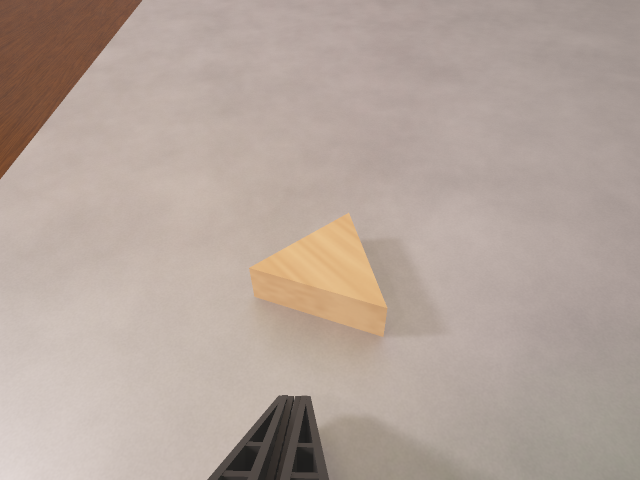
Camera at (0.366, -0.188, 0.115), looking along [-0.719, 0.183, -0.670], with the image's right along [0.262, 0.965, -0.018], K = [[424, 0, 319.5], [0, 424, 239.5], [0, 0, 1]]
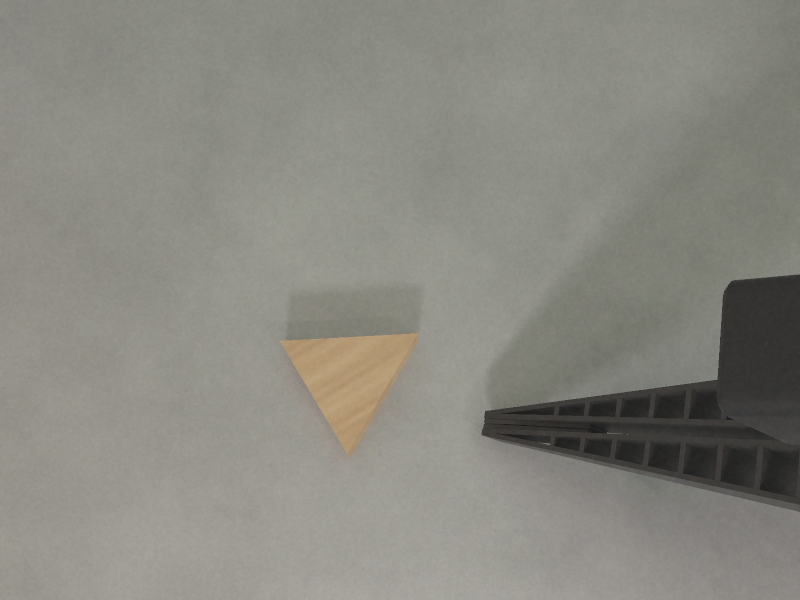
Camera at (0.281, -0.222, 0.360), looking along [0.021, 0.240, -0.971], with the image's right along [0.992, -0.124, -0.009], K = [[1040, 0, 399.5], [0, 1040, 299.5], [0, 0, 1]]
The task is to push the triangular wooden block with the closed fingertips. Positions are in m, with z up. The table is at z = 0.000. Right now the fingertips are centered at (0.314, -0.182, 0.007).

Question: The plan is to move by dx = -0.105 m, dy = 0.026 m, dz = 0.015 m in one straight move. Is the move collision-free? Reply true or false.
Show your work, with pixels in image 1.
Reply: Path of the gripper's tip: (294, 416) to (297, 151)
Height above the table: 0.007 m to 0.022 m
After 0.038 m, a finger hits the triangular wooden block at (308, 285).
Answer: false

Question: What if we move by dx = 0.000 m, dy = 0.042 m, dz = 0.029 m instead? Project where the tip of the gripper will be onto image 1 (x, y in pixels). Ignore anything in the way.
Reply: (465, 311)

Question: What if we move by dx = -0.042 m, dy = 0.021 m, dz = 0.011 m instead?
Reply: (328, 260)
